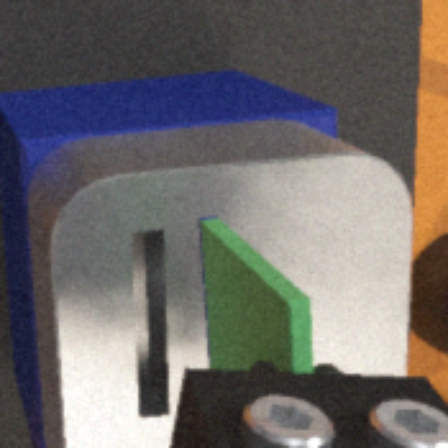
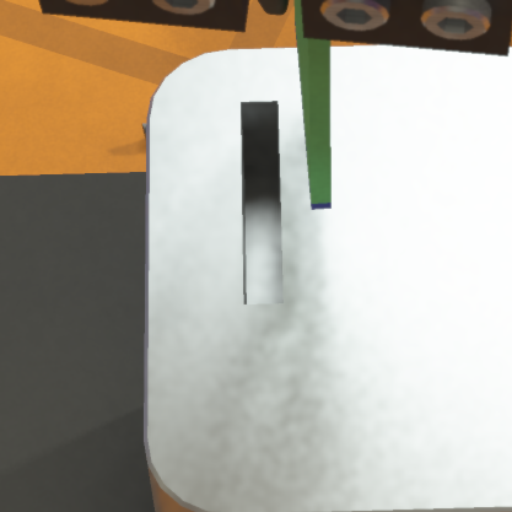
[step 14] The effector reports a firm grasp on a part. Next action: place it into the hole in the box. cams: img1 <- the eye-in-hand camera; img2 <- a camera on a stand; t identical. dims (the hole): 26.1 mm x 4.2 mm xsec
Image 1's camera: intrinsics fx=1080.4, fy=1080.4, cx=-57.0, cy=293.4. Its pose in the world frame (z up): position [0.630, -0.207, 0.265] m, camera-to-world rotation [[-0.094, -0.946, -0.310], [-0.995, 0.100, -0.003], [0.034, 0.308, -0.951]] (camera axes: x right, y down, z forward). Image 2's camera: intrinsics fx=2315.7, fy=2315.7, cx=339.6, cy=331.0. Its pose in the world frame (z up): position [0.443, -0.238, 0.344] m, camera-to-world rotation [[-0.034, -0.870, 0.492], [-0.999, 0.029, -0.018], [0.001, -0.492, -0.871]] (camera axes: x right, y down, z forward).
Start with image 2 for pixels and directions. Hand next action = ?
Twist the part 3 degrees clockwise, as seen from its tail end. Shift the part 6 mm to the left and 5 mm toward the viewer. Then slide it straight in.
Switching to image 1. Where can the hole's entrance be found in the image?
(151, 326)
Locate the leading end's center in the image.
(213, 311)
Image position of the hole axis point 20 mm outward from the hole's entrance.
(189, 386)
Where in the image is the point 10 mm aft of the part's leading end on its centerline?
(236, 339)
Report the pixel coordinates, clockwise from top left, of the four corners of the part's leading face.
(197, 218), (215, 215), (227, 399), (210, 401)
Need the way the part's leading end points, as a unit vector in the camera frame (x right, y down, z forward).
[-0.03, -0.31, 0.95]
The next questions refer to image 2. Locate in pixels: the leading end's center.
(312, 115)
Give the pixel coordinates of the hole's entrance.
(261, 200)
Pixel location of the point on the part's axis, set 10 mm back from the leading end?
(311, 59)
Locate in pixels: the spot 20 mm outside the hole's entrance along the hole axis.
(255, 93)
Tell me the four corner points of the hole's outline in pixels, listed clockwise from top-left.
(240, 101), (278, 100), (283, 303), (243, 304)
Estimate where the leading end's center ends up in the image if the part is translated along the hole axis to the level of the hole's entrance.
(313, 162)
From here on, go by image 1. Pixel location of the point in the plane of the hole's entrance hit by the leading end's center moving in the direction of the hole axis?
(194, 288)
